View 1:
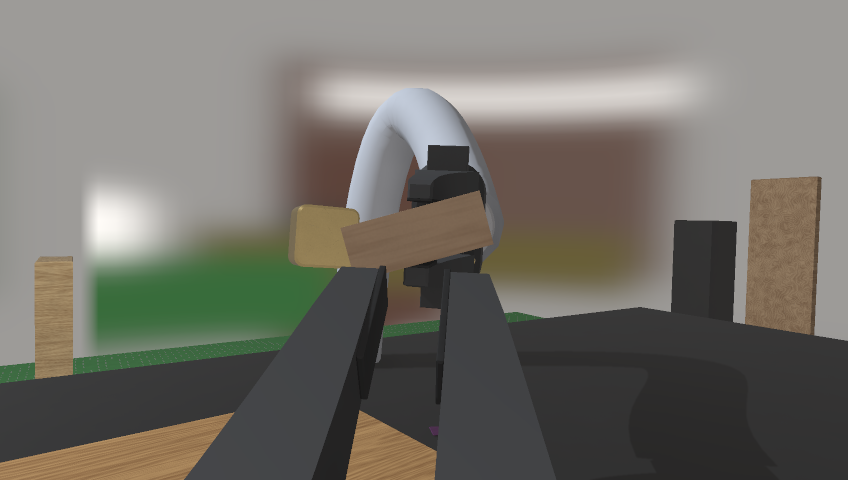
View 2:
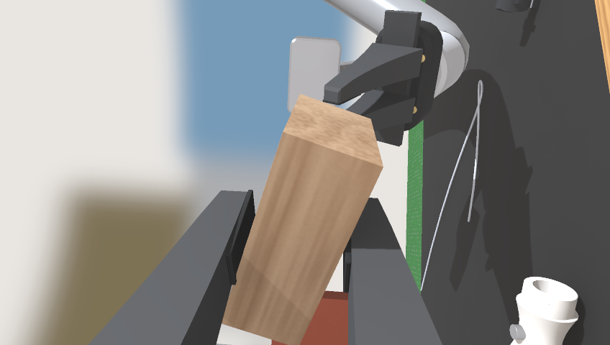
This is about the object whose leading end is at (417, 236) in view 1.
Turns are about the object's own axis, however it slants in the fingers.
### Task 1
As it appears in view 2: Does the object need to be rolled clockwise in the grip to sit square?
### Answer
no
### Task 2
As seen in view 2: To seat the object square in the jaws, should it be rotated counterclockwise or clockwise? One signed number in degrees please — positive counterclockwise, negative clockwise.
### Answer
18.0
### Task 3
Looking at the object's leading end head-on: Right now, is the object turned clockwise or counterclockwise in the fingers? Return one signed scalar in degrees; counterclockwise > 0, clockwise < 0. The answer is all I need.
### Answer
18.0
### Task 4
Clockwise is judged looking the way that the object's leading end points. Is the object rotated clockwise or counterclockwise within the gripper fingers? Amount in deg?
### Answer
clockwise, 18.0°
